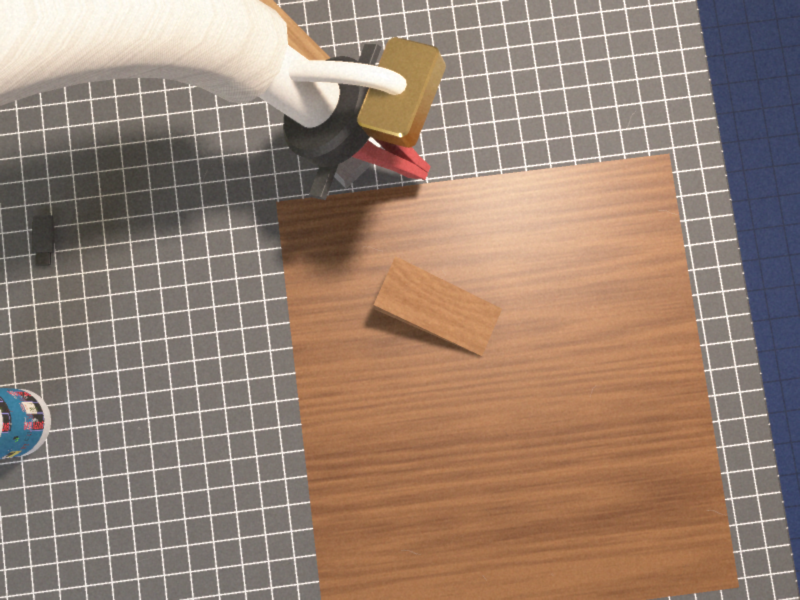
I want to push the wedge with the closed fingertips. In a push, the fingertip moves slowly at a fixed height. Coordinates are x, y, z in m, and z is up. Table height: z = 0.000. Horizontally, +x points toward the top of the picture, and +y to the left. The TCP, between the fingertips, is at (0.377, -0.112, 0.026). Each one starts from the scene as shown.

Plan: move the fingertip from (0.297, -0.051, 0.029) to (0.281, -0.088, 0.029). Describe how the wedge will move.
It slides along with almost no turn.

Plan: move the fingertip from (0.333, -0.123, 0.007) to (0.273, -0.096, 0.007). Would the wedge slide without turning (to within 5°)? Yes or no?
No

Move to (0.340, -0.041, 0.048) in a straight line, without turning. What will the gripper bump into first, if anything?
Nothing

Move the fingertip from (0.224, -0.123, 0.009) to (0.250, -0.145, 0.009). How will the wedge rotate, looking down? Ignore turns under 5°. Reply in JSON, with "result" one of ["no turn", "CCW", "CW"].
{"result": "CCW"}

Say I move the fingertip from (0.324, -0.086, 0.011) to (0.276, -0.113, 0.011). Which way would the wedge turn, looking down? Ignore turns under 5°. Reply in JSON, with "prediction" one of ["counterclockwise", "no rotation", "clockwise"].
{"prediction": "counterclockwise"}

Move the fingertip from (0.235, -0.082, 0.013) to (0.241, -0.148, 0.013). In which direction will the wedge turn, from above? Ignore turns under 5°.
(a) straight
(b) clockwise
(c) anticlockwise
c

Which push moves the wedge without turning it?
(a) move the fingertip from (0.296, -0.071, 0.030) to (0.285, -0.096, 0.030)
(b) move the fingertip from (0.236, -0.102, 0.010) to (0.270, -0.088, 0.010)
(a)

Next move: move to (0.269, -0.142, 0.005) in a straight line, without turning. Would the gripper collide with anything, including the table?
Yes

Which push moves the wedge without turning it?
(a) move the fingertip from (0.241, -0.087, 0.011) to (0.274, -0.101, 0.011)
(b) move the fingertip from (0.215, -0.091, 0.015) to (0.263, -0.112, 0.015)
(b)

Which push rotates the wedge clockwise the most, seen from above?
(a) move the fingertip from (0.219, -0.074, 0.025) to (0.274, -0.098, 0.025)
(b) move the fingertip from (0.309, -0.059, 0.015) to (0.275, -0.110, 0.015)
(a)
